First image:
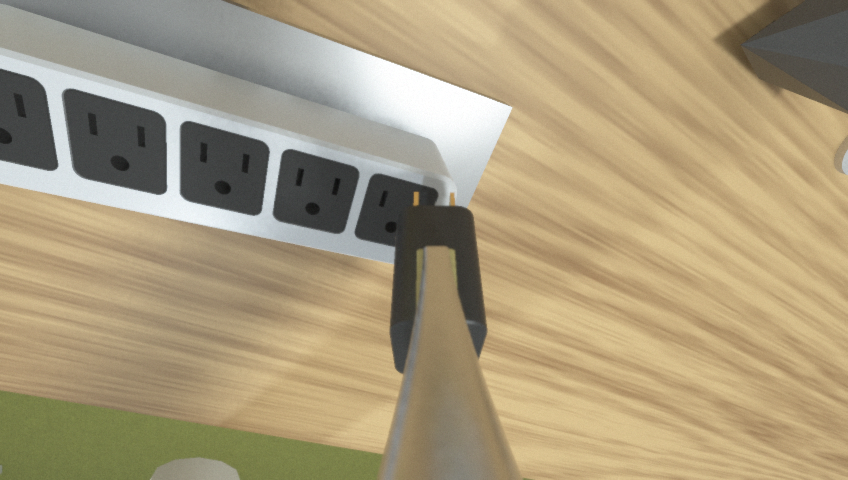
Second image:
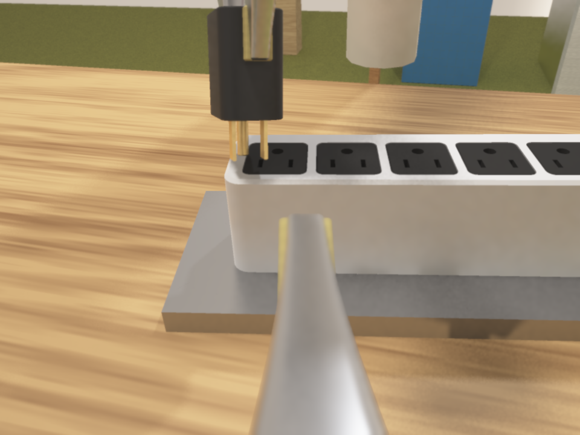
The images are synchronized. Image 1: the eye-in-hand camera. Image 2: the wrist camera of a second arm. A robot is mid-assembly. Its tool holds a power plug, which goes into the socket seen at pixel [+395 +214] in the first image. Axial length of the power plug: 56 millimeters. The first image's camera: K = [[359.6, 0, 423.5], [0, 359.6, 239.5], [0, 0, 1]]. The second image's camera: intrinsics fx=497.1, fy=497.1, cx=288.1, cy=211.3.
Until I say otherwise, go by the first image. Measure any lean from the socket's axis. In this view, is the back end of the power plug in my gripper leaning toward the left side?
Yes
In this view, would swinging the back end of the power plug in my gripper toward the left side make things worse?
Yes
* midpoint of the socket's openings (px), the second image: (276, 157)
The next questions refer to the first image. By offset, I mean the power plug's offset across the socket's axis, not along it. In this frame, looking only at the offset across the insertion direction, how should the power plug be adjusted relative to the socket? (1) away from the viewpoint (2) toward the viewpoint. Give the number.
1
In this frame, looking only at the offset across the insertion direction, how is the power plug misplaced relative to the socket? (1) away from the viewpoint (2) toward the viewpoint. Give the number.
2
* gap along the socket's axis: 4.7 mm
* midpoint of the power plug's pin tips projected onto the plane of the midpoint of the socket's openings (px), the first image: (431, 202)
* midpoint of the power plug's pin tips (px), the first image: (433, 208)
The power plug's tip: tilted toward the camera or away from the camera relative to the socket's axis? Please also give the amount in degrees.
toward, 15.9 degrees
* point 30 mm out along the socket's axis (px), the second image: (273, 90)
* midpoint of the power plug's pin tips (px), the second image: (246, 157)
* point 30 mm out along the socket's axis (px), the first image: (401, 260)
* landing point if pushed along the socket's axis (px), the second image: (247, 167)
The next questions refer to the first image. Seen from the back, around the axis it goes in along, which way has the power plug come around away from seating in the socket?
Counterclockwise
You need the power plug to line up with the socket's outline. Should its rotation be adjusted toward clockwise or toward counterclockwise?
It should be adjusted toward clockwise.
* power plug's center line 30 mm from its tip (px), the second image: (244, 81)
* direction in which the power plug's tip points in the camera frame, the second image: [0.00, 0.96, 0.27]
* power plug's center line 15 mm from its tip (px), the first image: (434, 239)
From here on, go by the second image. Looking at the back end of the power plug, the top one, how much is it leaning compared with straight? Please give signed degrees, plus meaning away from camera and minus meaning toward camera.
+18.3°
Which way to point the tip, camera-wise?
Away from the camera.
